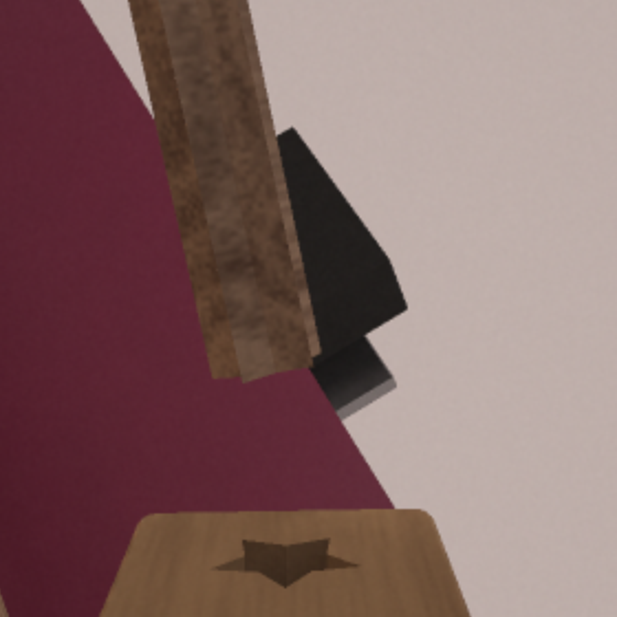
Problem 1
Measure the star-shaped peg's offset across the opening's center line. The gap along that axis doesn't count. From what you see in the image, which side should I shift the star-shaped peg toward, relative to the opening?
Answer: The right

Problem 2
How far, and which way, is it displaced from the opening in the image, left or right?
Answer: 0.9 mm left

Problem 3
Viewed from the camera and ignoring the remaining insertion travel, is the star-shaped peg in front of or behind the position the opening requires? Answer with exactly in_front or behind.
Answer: behind

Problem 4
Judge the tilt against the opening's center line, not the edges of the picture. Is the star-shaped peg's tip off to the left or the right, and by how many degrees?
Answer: The right, 11°
